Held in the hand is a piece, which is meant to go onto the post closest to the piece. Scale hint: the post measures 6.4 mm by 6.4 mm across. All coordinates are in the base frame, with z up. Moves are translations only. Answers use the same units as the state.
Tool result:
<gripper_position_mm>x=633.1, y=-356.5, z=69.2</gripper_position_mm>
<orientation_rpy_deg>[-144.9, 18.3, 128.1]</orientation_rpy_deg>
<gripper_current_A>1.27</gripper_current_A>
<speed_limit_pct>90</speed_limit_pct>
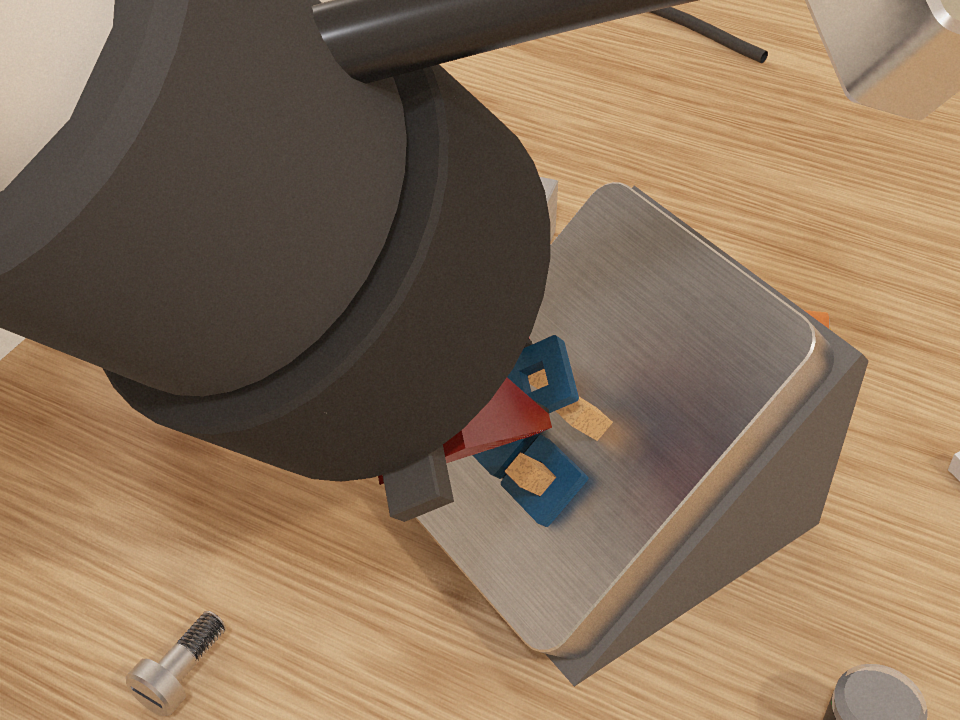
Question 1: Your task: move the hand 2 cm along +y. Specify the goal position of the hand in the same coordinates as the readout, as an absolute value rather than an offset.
x=633.1, y=-336.5, z=69.2
